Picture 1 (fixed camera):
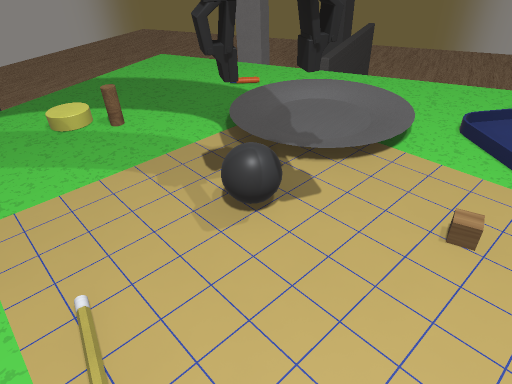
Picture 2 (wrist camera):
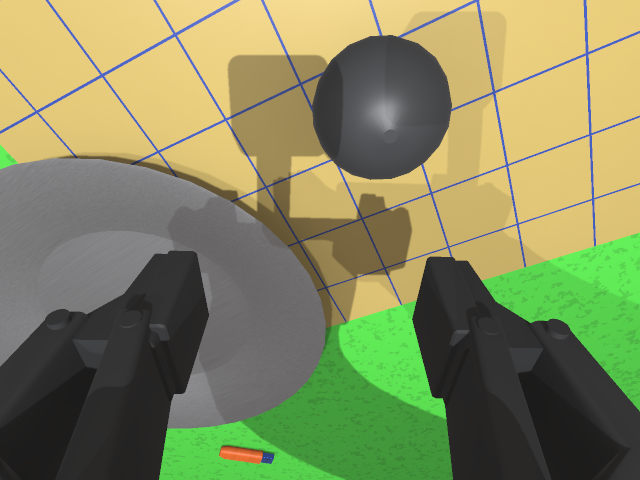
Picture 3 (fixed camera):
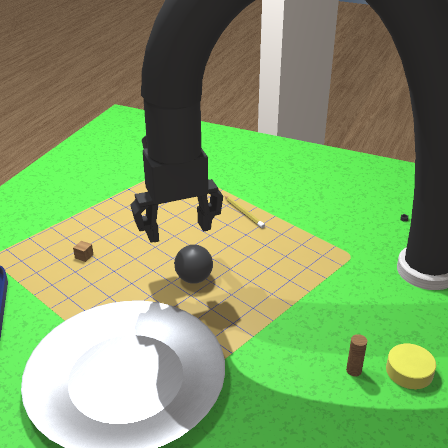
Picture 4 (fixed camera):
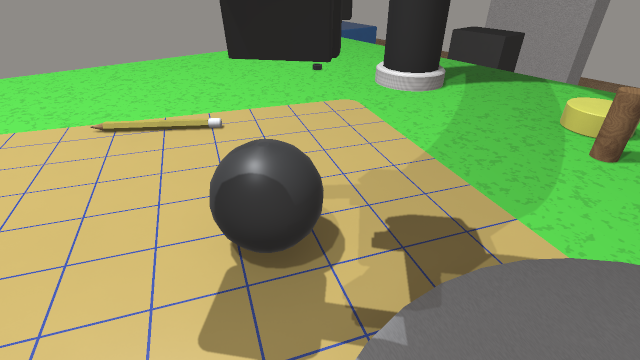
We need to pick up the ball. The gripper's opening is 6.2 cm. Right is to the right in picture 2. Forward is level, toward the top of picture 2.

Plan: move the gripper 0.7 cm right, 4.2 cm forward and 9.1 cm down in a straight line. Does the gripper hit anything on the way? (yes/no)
yes
